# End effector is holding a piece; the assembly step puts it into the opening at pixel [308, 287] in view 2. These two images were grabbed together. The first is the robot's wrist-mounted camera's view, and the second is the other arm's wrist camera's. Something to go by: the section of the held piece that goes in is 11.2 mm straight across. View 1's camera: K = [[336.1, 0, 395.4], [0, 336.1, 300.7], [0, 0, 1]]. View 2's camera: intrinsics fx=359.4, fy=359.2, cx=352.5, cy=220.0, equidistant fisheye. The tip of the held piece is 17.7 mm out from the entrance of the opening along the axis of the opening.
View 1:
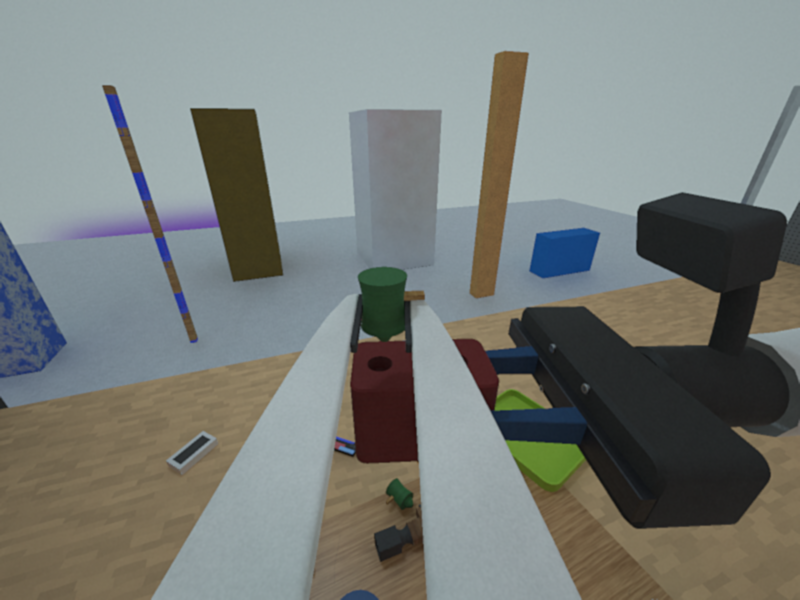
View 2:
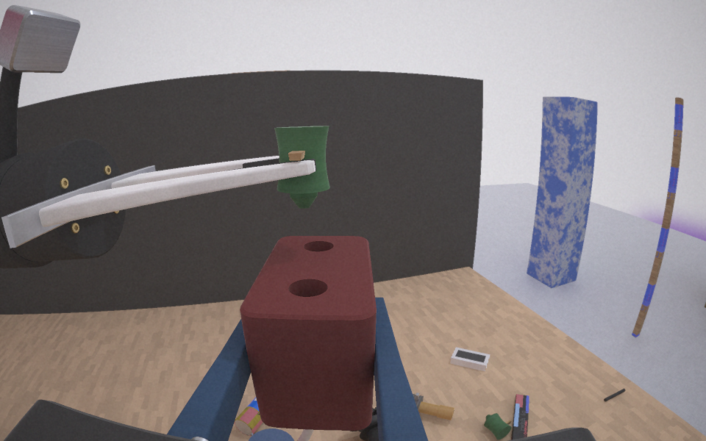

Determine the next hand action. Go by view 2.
Shift the piece 36.1 mm towards the camera. Then slide it straight in.
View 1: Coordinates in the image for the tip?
(384, 339)
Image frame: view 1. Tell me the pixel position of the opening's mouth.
(455, 361)
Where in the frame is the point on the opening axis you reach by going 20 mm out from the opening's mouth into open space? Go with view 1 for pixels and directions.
(458, 327)
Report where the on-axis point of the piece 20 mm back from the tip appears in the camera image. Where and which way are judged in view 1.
(383, 301)
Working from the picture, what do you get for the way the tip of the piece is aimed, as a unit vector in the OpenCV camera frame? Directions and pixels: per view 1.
[0.01, 0.89, 0.45]
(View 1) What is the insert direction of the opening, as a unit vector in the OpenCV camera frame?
[0.01, 0.89, 0.45]
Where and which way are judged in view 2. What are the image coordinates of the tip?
(304, 207)
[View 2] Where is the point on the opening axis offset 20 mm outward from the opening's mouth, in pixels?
(305, 228)
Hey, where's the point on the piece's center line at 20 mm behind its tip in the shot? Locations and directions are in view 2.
(302, 157)
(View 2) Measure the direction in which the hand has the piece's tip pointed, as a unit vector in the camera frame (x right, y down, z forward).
[0.00, 0.96, 0.28]
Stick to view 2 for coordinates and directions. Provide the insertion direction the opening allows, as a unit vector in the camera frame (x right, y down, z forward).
[0.00, 0.96, 0.28]
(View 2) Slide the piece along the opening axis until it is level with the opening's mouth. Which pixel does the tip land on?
(305, 248)
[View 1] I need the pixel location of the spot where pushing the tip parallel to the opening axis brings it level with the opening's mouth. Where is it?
(385, 369)
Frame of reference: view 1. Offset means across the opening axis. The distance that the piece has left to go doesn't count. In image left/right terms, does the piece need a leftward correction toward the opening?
No
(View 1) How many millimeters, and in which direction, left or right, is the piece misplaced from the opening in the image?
34.7 mm, left
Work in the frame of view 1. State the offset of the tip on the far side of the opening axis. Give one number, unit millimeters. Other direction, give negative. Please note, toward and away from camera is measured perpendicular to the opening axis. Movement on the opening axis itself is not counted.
-10.0
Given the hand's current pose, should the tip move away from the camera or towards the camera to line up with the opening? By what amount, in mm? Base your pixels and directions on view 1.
10.0 mm away
